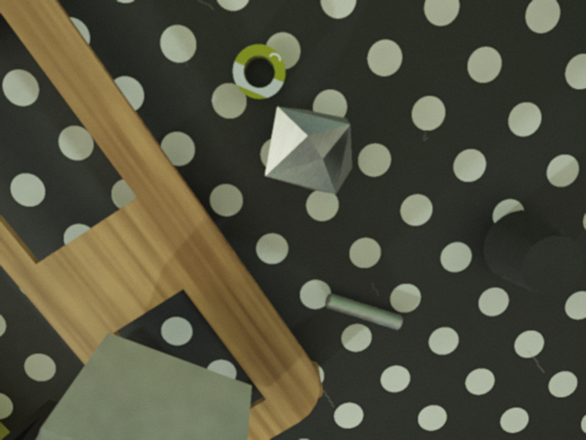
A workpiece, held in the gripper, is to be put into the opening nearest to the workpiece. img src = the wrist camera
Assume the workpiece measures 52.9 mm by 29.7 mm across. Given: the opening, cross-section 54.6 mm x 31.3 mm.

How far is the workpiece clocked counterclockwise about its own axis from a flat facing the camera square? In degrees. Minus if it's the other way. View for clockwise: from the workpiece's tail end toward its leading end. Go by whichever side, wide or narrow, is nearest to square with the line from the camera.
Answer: -3

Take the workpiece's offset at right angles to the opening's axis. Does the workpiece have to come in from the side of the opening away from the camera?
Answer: Yes

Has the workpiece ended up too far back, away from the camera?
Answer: Yes

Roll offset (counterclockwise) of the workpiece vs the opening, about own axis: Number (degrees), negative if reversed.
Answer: 34

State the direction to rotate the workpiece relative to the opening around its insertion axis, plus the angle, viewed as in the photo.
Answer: clockwise, 34°
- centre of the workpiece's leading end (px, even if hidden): [166, 393]
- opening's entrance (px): [191, 367]
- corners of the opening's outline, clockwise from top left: [113, 332], [183, 288], [266, 399], [199, 439]
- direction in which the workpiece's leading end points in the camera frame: [-0.04, -0.24, 0.97]
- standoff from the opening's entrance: 11.4 mm
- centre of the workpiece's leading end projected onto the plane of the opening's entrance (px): [173, 375]
